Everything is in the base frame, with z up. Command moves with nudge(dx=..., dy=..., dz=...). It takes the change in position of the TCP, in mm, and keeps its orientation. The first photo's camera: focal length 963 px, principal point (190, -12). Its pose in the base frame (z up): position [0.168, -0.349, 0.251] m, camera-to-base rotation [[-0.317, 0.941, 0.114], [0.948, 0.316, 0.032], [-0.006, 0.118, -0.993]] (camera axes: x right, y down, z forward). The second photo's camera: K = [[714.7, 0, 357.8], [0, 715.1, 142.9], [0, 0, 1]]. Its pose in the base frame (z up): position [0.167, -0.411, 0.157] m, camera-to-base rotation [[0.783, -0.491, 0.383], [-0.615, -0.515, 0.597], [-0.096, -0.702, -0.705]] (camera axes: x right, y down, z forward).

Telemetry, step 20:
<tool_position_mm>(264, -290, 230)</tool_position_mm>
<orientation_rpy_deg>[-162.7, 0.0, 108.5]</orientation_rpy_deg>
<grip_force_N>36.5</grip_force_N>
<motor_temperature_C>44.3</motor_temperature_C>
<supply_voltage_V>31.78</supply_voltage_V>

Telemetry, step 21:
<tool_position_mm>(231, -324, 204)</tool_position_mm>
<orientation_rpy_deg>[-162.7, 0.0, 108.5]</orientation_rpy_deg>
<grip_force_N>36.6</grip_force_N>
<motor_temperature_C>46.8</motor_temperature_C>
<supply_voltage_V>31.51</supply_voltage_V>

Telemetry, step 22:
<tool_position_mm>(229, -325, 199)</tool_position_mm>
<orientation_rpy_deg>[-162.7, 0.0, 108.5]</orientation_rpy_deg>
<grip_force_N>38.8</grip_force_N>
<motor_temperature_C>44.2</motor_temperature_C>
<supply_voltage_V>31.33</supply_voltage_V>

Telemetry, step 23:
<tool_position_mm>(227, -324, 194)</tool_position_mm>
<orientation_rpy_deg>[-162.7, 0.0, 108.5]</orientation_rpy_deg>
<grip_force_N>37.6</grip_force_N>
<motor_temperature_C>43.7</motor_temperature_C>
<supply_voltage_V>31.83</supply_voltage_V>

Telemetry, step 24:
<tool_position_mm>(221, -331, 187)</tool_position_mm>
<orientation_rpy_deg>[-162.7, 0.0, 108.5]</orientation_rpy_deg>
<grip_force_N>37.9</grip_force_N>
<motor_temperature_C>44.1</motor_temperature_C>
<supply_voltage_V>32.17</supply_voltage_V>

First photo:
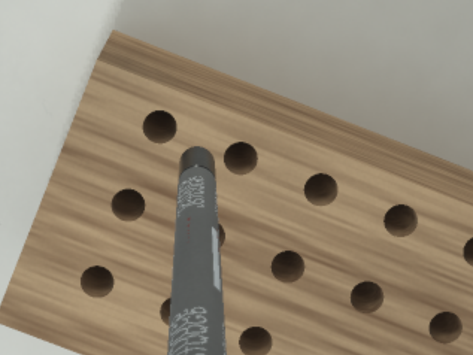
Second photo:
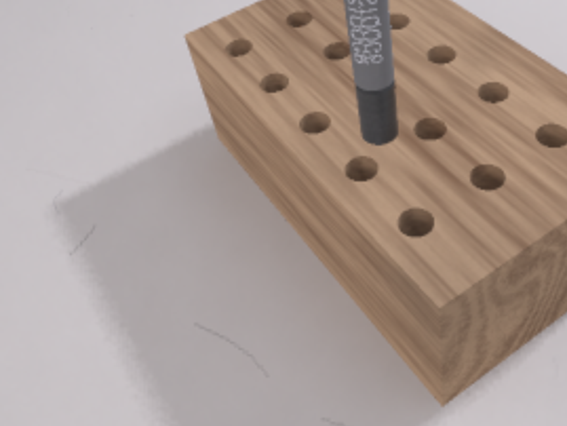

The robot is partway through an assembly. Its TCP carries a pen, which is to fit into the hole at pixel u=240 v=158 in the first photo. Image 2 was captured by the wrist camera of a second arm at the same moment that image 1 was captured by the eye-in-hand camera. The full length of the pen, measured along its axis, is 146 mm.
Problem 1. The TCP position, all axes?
(221, -331, 187)
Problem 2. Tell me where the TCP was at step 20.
(264, -290, 230)
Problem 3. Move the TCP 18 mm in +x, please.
nudge(dx=18, dy=0, dz=0)
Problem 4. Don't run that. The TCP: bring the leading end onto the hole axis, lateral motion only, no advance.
nudge(dx=2, dy=11, dz=0)
